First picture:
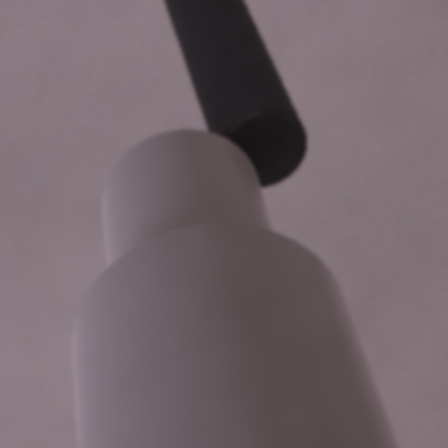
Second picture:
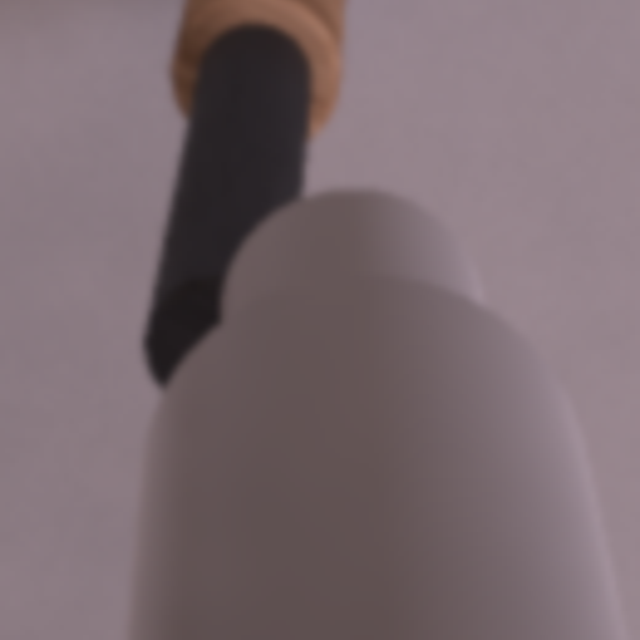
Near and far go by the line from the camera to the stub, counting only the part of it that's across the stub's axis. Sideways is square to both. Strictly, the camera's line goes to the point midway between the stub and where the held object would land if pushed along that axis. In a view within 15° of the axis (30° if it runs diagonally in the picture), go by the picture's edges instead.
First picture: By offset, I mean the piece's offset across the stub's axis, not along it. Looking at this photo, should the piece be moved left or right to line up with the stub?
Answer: It should be moved right.

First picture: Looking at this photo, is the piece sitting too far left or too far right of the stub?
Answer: It's sitting too far left.

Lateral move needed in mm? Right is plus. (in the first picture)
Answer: 9 mm

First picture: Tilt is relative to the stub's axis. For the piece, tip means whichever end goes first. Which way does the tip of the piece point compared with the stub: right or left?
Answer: Right

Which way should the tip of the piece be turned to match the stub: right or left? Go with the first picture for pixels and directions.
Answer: Left
